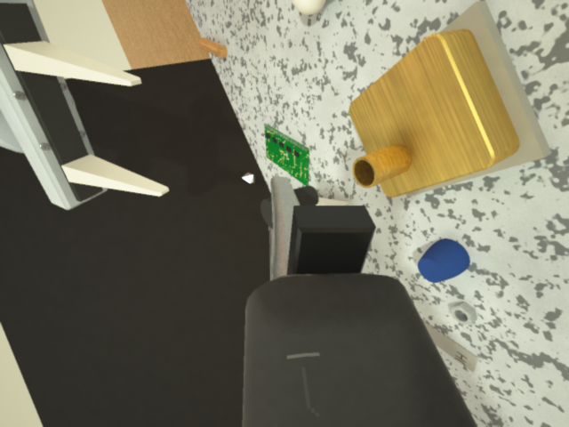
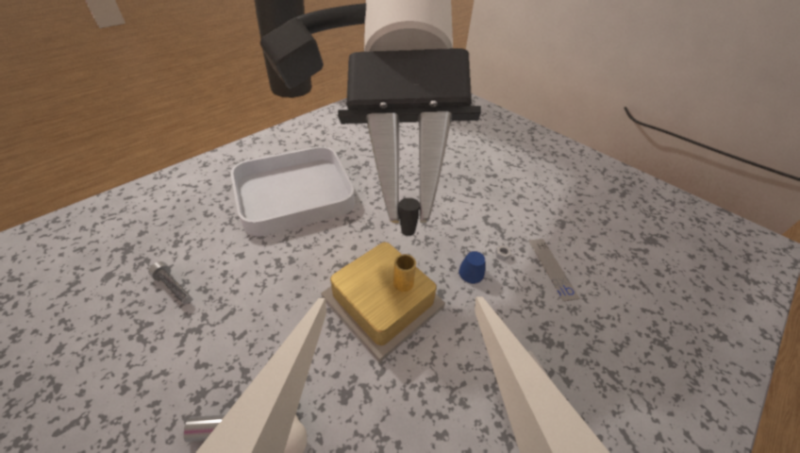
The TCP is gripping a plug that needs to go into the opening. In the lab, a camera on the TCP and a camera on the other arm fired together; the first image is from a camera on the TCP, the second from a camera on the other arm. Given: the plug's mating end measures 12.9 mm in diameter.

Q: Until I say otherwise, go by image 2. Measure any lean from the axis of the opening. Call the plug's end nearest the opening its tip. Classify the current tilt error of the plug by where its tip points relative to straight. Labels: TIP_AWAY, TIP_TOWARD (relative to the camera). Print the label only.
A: TIP_TOWARD
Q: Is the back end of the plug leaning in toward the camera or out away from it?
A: away
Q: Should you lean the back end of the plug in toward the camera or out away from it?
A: toward
